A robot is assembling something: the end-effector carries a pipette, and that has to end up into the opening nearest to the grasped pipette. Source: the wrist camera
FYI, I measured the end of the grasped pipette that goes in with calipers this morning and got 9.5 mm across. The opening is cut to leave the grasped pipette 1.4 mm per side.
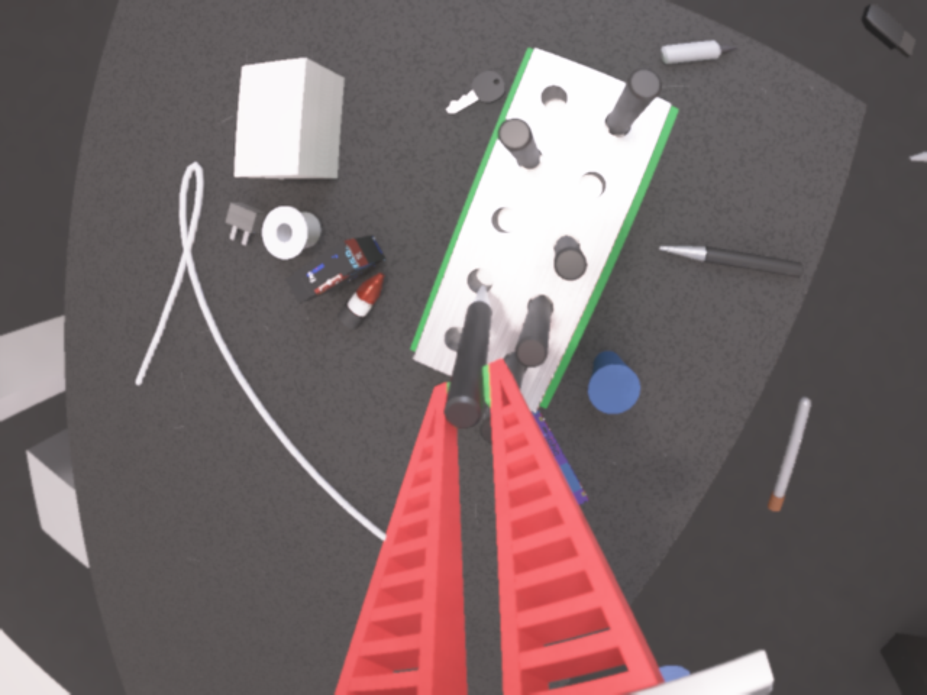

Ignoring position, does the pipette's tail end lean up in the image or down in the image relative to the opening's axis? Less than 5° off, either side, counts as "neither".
Down
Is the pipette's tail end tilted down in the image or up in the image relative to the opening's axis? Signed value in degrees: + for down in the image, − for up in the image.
10
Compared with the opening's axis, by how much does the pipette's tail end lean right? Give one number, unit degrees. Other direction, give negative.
5
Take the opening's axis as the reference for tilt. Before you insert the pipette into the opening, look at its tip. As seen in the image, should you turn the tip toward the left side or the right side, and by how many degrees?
The right side, 5 degrees
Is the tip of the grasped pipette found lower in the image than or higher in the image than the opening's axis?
Lower
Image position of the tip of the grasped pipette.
(483, 287)
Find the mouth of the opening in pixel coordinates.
(479, 281)
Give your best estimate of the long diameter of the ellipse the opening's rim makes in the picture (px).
28 px
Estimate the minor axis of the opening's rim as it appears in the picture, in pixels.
27 px
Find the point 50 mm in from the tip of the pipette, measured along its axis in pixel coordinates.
(475, 333)
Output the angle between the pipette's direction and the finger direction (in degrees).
12°
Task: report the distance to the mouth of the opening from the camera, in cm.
22.4 cm
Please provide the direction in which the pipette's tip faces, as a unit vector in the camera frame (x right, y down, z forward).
[0.09, -0.44, 0.89]
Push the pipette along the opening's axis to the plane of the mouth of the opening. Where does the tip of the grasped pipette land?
(483, 287)
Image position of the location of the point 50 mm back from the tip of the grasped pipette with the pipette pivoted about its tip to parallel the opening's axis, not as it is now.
(462, 309)
